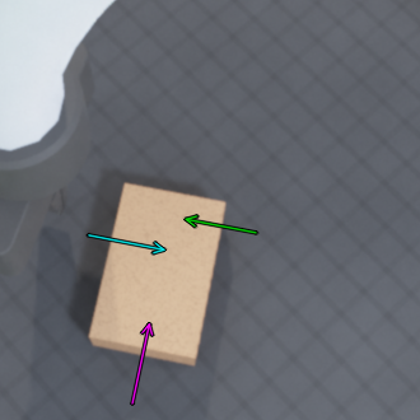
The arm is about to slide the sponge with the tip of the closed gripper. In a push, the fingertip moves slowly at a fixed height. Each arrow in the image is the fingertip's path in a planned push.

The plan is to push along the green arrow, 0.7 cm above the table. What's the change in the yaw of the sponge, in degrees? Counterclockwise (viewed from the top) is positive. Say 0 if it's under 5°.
25
